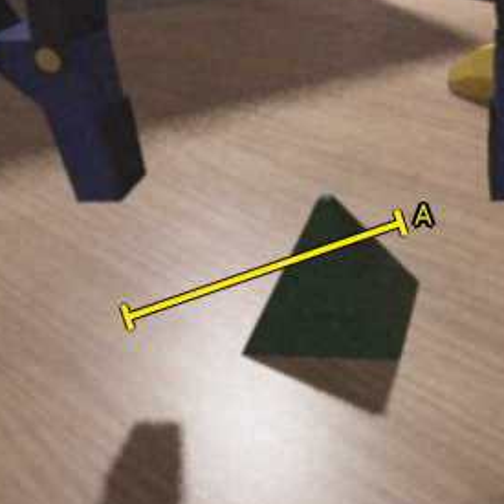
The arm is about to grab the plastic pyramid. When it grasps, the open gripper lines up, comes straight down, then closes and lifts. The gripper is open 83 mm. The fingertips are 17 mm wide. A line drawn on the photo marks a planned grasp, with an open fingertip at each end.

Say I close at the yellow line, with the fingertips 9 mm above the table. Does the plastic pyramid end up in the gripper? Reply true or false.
false
